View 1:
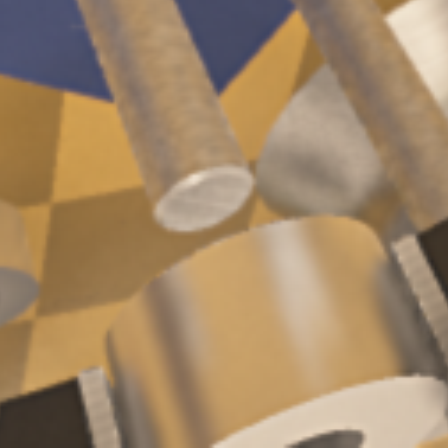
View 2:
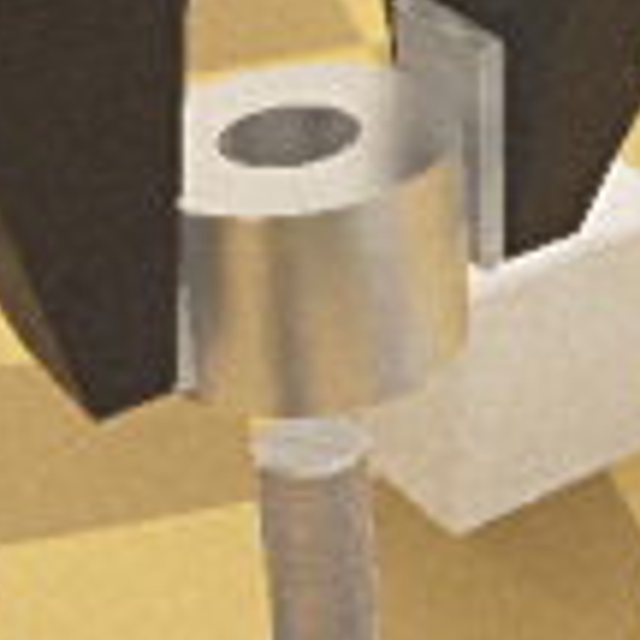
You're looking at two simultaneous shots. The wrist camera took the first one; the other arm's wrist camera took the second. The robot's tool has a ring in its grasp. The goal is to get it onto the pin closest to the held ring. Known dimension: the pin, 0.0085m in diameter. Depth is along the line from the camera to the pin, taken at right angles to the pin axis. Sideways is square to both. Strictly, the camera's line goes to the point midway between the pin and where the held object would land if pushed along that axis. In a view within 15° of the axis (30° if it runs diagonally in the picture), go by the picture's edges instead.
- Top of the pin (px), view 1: (206, 203)
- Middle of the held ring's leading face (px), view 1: (244, 304)
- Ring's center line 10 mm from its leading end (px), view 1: (281, 409)
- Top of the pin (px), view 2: (308, 436)
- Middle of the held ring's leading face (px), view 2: (310, 334)
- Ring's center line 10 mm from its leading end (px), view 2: (295, 202)
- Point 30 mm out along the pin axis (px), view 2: (276, 48)
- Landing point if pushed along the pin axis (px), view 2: (319, 446)
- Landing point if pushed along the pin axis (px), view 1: (209, 211)
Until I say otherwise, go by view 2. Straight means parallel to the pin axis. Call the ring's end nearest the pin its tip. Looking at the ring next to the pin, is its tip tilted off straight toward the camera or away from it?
Its tip is tilted off toward the camera.
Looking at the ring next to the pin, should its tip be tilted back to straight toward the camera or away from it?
Its tip should be tilted back away from the camera.
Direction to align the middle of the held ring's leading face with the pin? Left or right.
Left
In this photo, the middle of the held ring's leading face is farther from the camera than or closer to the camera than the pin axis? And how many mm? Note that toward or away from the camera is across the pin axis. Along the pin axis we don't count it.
1 mm closer
